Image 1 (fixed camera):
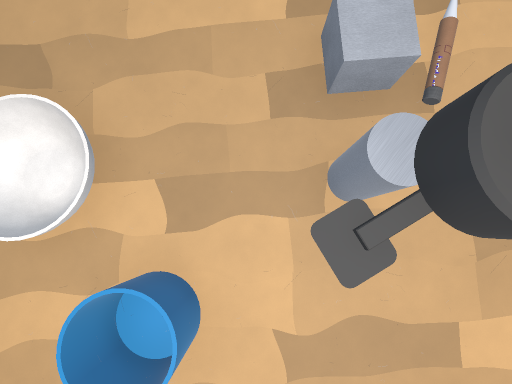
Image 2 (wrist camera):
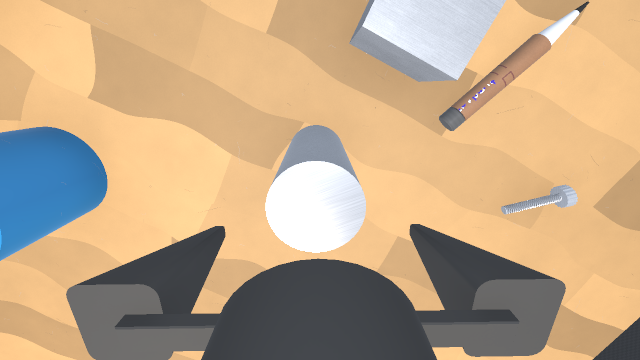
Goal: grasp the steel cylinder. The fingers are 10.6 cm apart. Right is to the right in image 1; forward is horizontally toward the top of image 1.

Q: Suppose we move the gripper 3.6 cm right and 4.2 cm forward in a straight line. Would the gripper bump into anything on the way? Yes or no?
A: Yes
